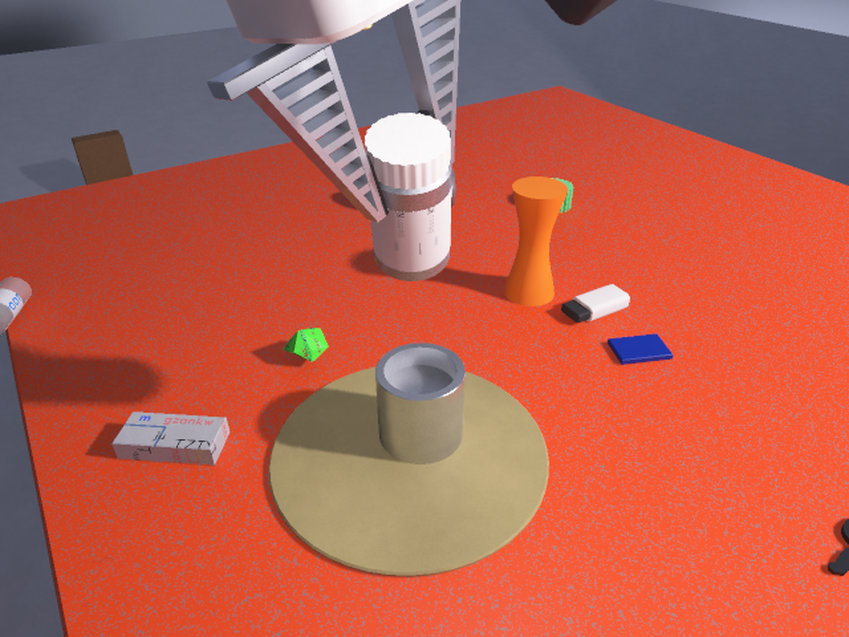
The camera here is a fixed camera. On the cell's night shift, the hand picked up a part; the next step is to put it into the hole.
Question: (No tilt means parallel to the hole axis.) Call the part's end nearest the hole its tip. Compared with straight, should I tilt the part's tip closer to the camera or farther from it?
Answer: Closer to the camera.
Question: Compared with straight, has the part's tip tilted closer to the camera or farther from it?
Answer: Farther from the camera.
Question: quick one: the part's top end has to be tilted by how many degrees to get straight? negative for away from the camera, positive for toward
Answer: -16°
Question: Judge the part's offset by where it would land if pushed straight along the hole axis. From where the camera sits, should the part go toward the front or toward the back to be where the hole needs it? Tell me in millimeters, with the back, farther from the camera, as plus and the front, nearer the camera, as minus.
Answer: -10.2 mm
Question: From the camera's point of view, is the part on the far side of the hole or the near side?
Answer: The far side
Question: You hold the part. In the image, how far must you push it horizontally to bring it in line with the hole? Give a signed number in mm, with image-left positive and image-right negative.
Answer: -3.3 mm
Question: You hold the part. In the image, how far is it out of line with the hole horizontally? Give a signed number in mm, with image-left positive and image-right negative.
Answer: +3.3 mm
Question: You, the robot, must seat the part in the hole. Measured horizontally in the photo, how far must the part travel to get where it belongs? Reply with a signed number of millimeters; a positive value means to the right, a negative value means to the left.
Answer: +3.3 mm
